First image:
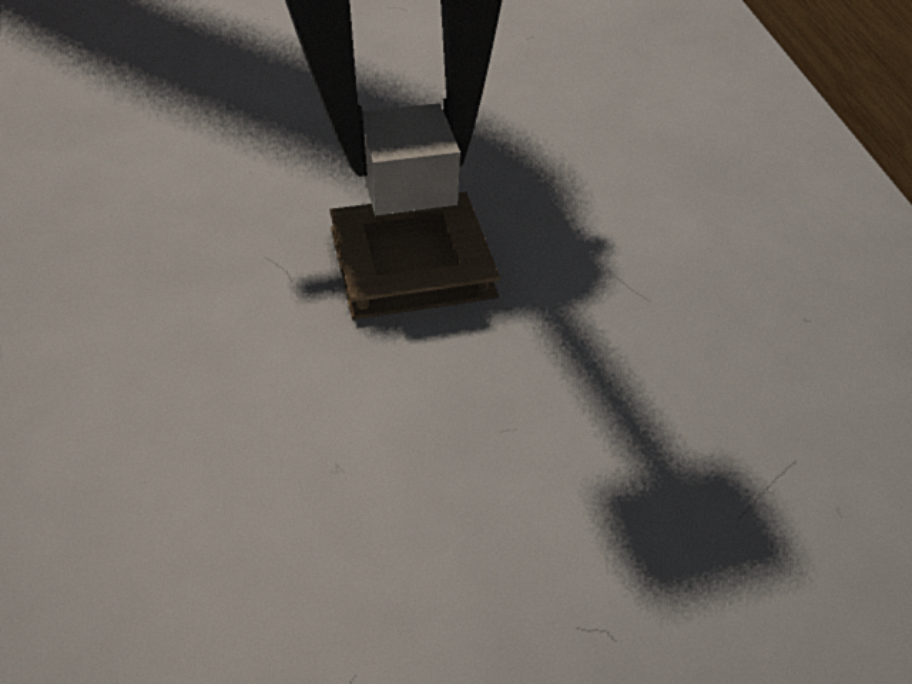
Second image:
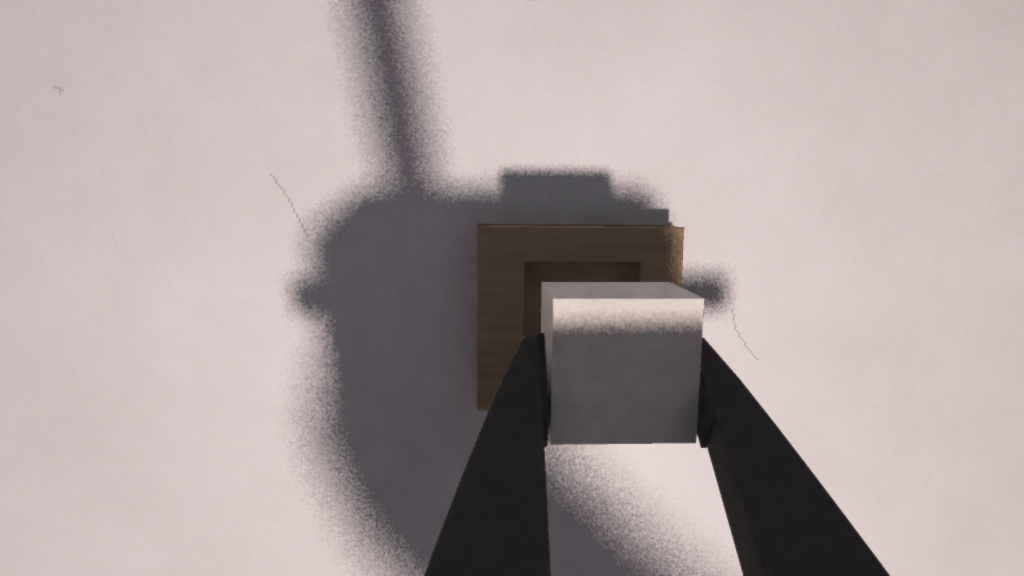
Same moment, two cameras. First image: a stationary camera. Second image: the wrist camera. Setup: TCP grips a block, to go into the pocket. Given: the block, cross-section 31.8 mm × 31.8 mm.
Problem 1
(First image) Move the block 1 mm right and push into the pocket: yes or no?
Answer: Yes. It's already straight, so go ahead.
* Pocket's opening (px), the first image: (410, 241)
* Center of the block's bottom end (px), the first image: (408, 184)
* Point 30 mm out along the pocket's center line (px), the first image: (410, 183)
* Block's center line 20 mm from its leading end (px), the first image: (407, 141)
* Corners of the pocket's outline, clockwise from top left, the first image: (361, 220), (441, 210), (461, 264), (376, 276)
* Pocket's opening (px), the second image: (581, 319)
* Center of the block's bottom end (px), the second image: (604, 345)
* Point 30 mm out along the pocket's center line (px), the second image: (600, 343)
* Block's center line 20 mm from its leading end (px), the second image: (621, 366)
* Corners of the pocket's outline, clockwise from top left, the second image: (524, 261), (641, 261), (637, 376), (522, 376)
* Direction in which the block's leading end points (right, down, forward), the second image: [-0.05, -0.15, 0.99]
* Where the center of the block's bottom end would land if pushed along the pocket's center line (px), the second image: (585, 321)
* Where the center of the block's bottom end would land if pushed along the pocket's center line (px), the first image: (408, 241)
